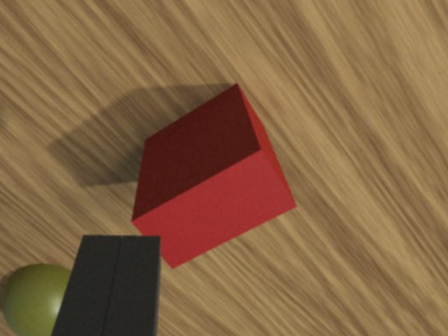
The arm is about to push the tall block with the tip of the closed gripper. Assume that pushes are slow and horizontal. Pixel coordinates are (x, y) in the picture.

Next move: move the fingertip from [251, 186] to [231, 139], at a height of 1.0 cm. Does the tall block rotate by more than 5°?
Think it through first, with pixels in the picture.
In the picture, it goes mostly up.
The center of mass is at [207, 167]. Projected to the push's height, it's at [205, 142].
The push's line passes right of the center of mass.
Pushing up, right of the center of mass, turns it counterclockwise.
Answer: Yes
